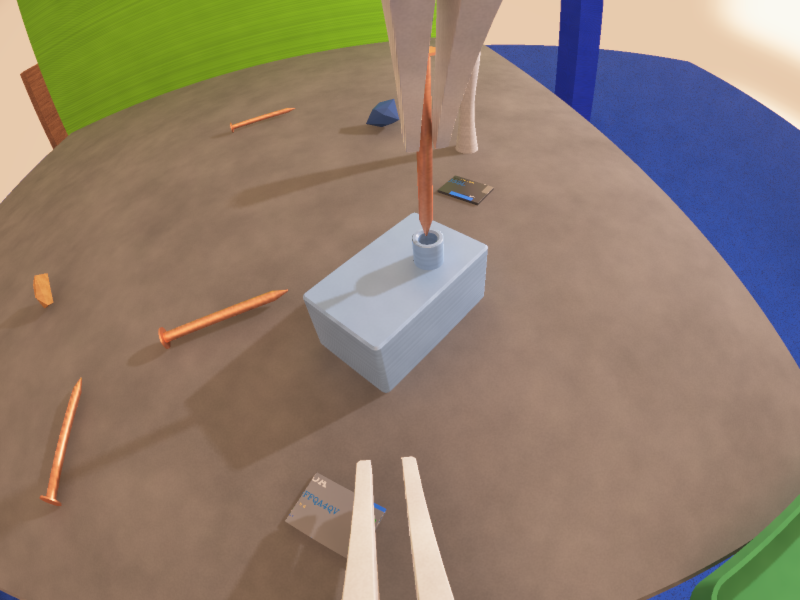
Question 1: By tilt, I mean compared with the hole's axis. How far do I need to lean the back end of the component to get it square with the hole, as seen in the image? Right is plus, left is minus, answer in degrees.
-2°
